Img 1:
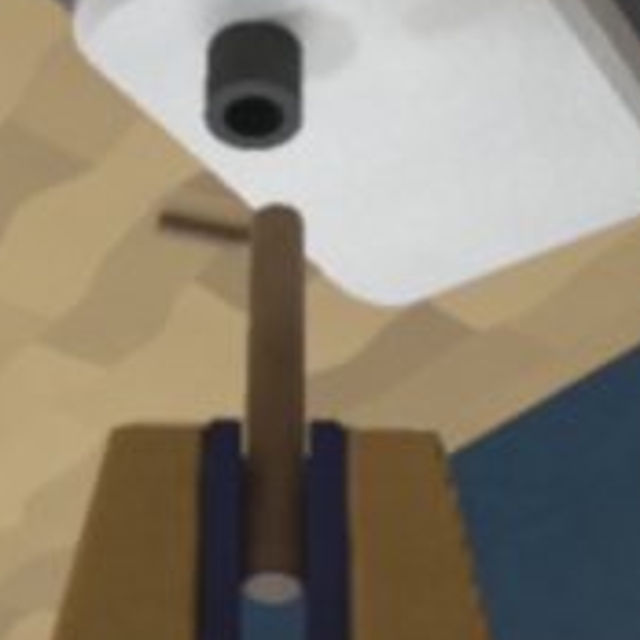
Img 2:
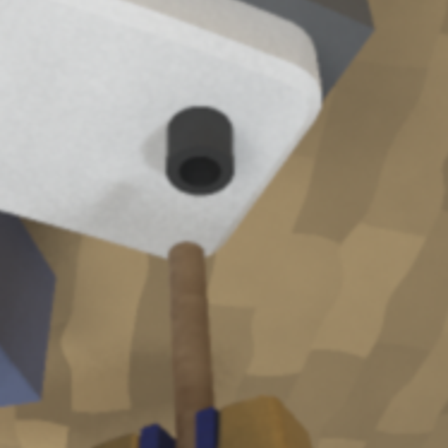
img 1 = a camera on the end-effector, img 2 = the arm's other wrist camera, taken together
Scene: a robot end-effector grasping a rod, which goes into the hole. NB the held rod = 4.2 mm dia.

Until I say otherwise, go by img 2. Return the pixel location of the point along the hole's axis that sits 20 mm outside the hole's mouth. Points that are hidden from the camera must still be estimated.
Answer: [199, 299]

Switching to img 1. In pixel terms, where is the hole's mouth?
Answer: [253, 117]

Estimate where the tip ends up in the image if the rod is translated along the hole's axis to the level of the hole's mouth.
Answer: [278, 113]

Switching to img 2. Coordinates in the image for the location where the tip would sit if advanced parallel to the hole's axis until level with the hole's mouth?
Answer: [187, 180]

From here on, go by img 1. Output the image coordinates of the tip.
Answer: [277, 219]

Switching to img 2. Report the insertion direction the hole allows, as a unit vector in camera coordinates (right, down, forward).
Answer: [0.03, -0.85, 0.52]

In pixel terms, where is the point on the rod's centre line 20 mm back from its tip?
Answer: [194, 406]

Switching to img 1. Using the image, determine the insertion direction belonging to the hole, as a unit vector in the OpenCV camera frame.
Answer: [0.03, -0.85, 0.53]

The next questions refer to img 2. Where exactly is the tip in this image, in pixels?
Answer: [186, 250]

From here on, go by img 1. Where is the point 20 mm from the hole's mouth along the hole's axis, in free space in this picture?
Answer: [249, 308]

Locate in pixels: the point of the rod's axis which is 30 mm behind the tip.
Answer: [273, 540]

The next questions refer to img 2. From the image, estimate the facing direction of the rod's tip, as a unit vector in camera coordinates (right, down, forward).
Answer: [-0.03, -0.90, 0.44]

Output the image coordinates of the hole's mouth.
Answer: [200, 171]

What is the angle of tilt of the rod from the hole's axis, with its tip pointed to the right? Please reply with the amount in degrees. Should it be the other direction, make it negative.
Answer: -3

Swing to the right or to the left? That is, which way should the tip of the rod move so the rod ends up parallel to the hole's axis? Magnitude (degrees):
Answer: Right, 3°

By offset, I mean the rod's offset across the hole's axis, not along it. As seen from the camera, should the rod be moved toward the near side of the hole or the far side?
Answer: near

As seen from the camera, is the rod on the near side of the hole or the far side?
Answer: far

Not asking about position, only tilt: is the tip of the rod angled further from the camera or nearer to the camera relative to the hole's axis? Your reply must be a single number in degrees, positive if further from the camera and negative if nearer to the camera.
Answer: -6

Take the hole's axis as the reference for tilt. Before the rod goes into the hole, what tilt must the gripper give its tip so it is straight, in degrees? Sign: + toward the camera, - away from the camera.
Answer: -6°

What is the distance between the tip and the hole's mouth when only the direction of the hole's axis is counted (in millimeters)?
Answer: 12 mm
